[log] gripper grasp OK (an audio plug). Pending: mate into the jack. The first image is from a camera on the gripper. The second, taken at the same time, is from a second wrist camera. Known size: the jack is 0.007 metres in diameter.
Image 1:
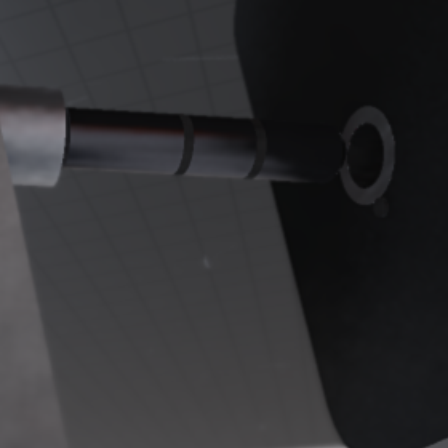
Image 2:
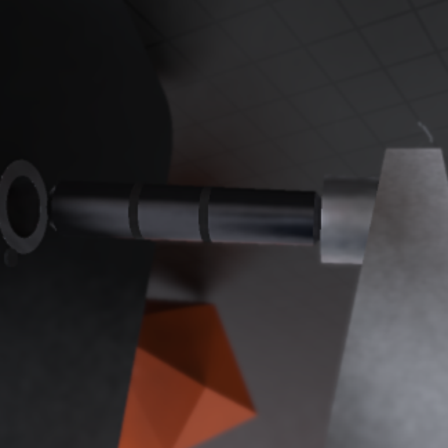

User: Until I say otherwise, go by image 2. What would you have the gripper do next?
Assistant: Tilt the audio plug's rear end 3° towards the camera, pivoting on its tip. Then push it straight in.
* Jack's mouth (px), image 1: (365, 155)
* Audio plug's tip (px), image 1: (334, 153)
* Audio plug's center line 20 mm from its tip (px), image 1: (149, 142)
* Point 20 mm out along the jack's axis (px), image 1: (178, 151)
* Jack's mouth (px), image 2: (23, 207)
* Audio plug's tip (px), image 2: (55, 207)
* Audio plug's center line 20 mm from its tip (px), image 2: (236, 215)
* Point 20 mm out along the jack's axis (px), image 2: (203, 209)
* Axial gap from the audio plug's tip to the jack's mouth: 3 mm
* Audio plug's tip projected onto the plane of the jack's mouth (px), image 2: (24, 207)
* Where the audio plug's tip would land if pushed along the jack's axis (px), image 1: (365, 154)
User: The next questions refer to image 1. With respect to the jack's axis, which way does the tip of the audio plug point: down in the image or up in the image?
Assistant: Down
